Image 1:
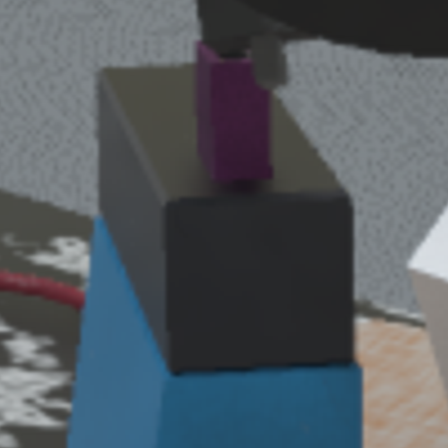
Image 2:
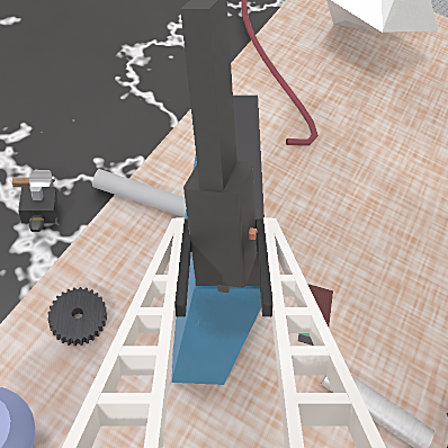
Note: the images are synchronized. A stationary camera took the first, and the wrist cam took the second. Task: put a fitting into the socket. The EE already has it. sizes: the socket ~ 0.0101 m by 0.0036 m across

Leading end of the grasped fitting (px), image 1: (273, 84)
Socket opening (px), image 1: (231, 50)
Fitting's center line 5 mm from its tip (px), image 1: (266, 42)
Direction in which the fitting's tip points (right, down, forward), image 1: [0.13, 0.96, -0.24]
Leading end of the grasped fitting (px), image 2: (227, 280)
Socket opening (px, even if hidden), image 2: (227, 190)
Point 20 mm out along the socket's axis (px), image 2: (228, 149)
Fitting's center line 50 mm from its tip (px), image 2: (214, 116)
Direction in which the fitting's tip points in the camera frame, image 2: [0.07, 0.84, 0.53]
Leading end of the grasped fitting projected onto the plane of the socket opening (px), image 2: (227, 286)
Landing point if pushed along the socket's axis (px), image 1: (273, 111)
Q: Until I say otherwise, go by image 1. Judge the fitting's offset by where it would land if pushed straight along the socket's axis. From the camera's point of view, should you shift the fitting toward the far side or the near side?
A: The far side
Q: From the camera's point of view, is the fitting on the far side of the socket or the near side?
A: The near side
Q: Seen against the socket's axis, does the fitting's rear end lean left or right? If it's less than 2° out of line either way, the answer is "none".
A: Left
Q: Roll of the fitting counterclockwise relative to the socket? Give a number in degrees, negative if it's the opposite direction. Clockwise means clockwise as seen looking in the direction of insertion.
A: -15
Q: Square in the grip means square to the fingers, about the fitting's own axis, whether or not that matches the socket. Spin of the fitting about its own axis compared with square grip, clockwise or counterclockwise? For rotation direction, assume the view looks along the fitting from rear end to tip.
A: Clockwise
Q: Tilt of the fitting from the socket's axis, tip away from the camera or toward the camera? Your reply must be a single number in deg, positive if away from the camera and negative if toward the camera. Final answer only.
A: -19
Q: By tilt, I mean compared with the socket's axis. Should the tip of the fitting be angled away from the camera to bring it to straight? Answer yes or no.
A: yes
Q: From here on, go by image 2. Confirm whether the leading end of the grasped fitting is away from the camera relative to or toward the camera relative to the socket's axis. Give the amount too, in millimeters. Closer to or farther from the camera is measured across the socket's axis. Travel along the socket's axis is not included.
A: Toward, 33 mm
